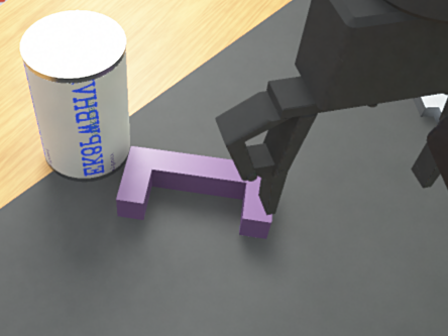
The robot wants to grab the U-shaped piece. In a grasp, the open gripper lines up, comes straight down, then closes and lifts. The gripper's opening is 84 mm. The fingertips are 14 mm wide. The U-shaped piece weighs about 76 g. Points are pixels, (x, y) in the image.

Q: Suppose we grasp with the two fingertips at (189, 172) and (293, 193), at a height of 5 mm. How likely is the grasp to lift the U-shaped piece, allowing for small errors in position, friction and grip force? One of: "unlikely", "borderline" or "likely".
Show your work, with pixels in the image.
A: Way in: a finger hits the U-shaped piece at (188, 165).
Answer: unlikely
